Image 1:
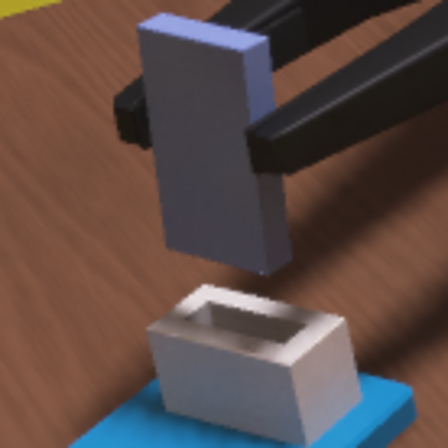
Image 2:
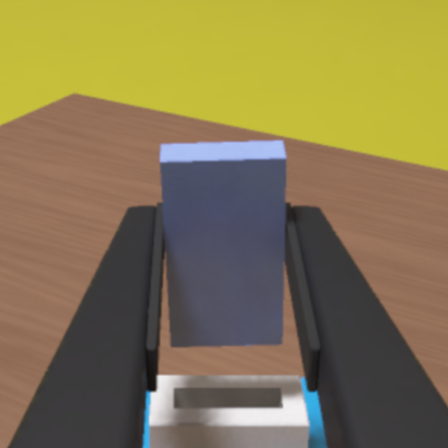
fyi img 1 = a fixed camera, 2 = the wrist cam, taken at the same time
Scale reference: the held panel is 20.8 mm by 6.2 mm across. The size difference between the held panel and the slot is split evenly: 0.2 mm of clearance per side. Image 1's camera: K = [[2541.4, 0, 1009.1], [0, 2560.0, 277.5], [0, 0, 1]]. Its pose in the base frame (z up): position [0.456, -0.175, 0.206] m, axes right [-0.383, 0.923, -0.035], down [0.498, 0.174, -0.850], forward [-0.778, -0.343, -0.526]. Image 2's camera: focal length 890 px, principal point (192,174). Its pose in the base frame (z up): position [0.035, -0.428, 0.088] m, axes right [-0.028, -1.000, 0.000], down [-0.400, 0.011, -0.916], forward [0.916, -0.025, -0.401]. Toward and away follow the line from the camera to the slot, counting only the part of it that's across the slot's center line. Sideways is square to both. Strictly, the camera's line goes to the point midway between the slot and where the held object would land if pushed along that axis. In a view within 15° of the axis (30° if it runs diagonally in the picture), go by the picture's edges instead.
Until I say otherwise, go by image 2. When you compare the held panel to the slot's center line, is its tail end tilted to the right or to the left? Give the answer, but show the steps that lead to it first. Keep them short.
Tip at (226,336)
30 mm back along its center line: (223,199)
If it were straight, that would be at (228,191)
The difference has a component of 4.9 px to the left
At about 5.75 px/mm, that's 4.9 / 5.75 = 0.9 mm
Its tail end leans asin(0.9 / 30) = 2° that way, so its tip points to the right
=> Left
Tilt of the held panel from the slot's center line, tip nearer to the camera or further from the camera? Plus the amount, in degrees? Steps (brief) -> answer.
If it were straight, the held panel would be seen about 56° from end-on
It's seen about 51° from end-on
Its tail end leans 56 - 51 = 5° nearer to the camera, so its tip points further from the camera
=> Further, 5 degrees
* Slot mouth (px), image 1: (245,322)
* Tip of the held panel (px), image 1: (228,255)
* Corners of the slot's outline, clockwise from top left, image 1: (182,319), (207,300), (308,324), (284,344)
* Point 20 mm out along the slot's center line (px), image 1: (221,219)
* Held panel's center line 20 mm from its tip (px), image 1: (215,144)
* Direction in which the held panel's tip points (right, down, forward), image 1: [-0.03, 0.89, 0.46]
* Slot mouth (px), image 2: (227,398)
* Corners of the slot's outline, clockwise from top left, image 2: (173,387), (280,387), (283,408), (172,408)
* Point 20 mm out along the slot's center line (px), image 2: (229,309)
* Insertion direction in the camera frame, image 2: [0.00, 0.92, 0.40]
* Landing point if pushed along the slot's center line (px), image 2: (224,395)
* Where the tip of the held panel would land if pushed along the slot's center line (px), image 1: (244,325)
